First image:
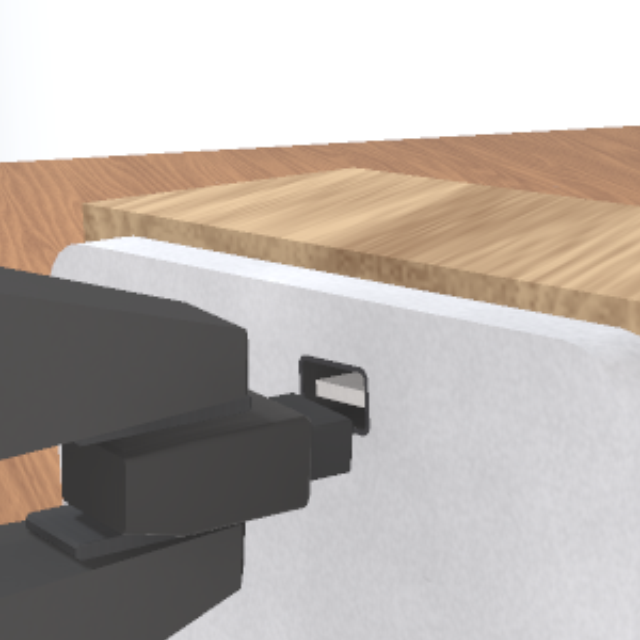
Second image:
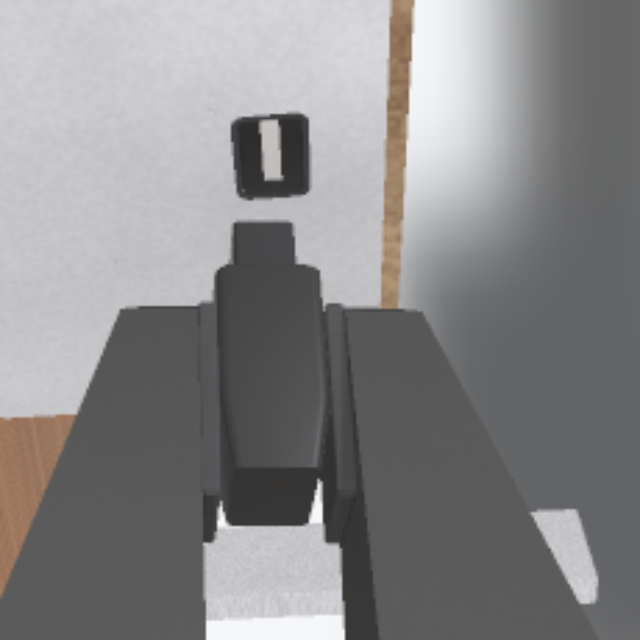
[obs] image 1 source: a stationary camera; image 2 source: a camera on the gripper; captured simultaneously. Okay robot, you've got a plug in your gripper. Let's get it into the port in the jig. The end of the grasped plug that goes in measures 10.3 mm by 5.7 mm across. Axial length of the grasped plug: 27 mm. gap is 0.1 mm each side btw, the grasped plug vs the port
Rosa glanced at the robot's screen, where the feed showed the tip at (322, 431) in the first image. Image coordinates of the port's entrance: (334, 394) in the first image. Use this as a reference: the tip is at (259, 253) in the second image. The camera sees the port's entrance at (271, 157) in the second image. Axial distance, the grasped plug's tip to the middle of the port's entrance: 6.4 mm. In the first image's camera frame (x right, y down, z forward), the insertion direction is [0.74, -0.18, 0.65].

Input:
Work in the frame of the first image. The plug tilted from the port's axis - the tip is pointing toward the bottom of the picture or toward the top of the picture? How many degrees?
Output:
0.1° down
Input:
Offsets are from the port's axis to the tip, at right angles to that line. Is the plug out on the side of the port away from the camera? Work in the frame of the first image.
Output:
No
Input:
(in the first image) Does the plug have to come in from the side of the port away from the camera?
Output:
No
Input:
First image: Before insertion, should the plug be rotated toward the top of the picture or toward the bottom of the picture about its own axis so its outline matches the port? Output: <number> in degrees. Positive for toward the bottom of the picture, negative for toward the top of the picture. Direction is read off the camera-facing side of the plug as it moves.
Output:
-7.5
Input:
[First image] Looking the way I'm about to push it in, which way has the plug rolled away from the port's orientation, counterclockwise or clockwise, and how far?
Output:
Clockwise, 7.5°.
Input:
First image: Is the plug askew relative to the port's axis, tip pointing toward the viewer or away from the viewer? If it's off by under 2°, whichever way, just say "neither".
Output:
neither
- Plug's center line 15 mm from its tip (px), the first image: (197, 458)
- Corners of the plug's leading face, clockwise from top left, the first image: (292, 390), (354, 419), (352, 473), (290, 443)
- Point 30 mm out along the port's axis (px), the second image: (286, 429)
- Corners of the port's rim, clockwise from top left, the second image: (236, 122), (302, 116), (304, 191), (243, 196)
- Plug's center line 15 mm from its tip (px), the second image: (266, 384)
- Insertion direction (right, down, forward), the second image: [0.00, -0.87, 0.50]
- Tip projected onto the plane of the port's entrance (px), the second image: (256, 201)
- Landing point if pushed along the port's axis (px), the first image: (372, 420)
